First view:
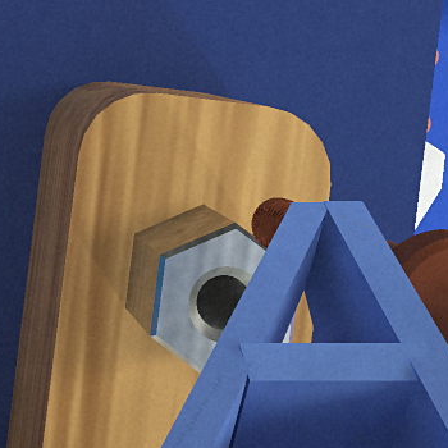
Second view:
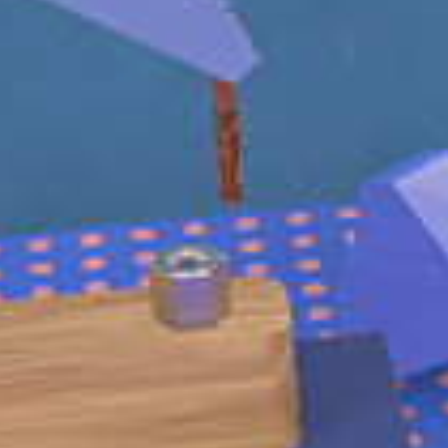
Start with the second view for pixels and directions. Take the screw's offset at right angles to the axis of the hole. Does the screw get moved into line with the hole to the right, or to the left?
left
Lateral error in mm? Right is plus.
8.2 mm
